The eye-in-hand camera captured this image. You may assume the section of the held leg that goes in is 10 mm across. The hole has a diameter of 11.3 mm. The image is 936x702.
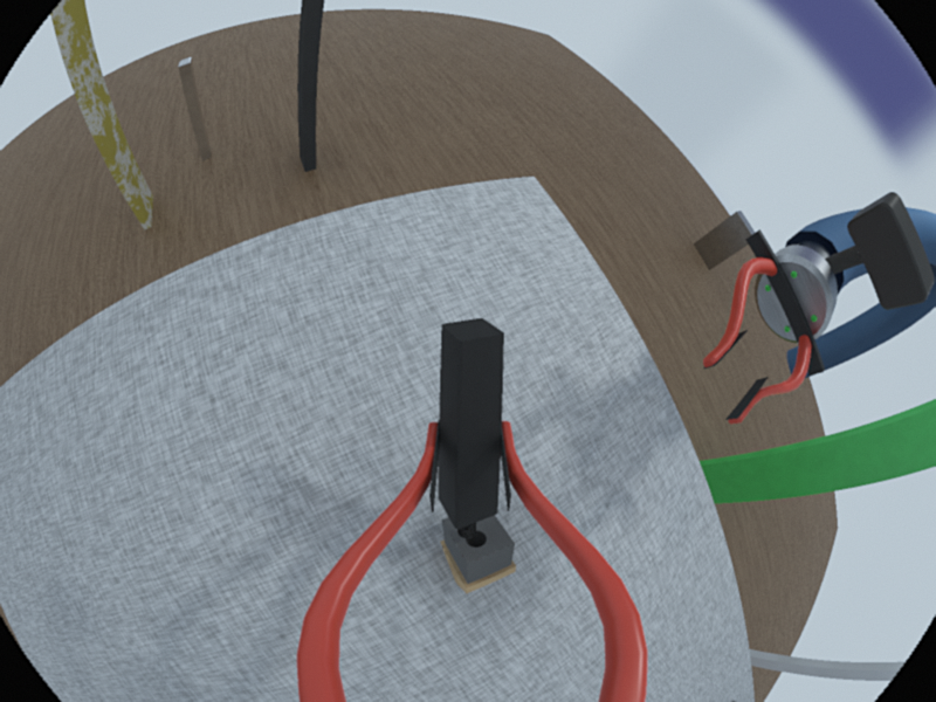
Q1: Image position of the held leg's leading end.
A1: (466, 531)
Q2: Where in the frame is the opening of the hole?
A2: (476, 538)
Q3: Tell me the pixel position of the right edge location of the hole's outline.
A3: (486, 538)
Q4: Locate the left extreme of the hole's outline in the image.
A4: (465, 539)
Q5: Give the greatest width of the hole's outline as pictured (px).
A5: 21 px
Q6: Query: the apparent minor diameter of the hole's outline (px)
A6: 17 px
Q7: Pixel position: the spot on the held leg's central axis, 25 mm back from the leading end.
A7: (467, 503)
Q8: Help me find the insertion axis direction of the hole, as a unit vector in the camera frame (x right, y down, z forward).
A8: [0.02, 0.90, 0.43]
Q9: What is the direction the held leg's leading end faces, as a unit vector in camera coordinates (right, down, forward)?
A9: [-0.02, 0.90, 0.43]
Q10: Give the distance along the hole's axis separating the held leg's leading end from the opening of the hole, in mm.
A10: 7 mm
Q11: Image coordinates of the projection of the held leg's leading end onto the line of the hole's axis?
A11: (476, 532)
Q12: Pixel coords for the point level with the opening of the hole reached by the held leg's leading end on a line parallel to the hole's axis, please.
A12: (466, 538)
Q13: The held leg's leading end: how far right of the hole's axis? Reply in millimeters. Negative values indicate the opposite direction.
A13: -5
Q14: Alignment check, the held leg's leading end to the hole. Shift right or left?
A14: right
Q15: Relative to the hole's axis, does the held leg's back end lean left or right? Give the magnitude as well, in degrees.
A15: right, 2 deg
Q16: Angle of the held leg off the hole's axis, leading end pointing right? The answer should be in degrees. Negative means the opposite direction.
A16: -2
